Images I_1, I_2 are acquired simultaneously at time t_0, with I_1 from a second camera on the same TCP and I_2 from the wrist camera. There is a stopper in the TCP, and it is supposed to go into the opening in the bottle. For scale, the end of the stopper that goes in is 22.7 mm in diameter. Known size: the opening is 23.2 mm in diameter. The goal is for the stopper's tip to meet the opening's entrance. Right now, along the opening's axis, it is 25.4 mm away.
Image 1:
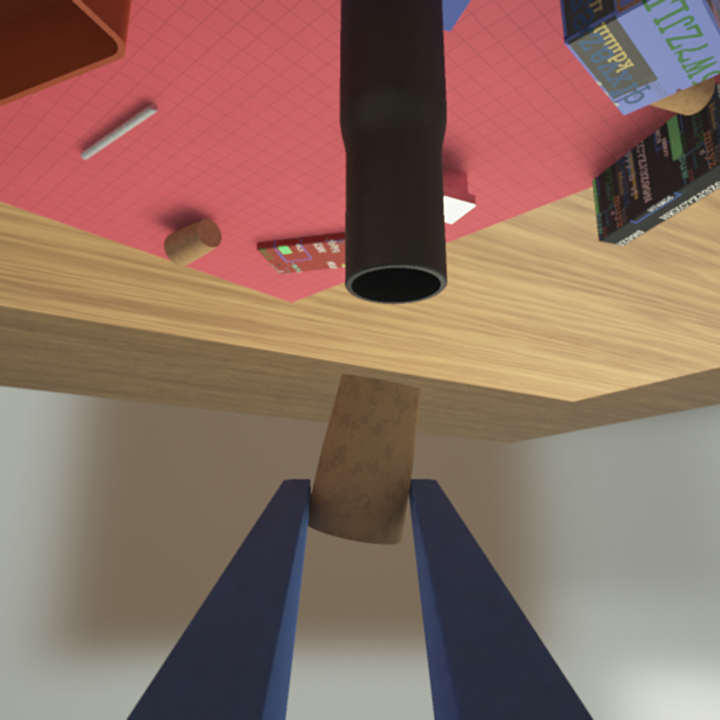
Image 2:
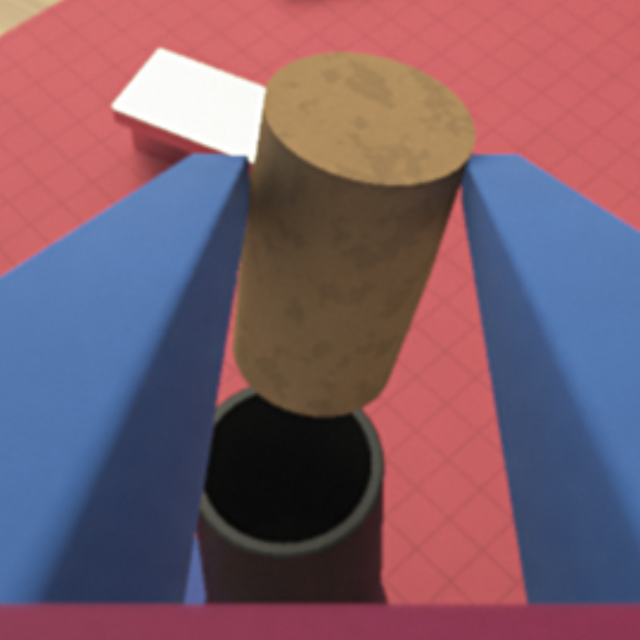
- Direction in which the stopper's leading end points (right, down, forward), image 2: [-0.19, 0.84, 0.50]
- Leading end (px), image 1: [381, 381]
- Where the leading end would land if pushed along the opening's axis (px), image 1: [380, 286]
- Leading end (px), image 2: [312, 353]
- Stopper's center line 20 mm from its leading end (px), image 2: [342, 230]

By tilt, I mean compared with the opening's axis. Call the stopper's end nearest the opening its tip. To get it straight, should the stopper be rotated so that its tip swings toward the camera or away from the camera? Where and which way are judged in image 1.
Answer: Away from the camera

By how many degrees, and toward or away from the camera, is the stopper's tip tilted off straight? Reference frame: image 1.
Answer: 11.5 degrees, toward the camera.
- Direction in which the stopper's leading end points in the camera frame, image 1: [0.19, -0.98, 0.07]
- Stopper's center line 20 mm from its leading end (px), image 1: [366, 461]

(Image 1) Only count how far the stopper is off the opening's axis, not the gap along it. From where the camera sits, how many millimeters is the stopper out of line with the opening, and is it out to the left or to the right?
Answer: 4.0 mm, to the left
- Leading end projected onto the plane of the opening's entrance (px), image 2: [316, 460]
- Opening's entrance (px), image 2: [286, 462]
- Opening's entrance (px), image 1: [395, 286]
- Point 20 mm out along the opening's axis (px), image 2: [281, 379]

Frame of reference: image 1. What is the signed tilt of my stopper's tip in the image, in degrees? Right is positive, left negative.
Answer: 11.3°

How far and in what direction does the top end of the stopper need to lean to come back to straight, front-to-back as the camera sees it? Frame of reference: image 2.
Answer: 11.3° toward the camera
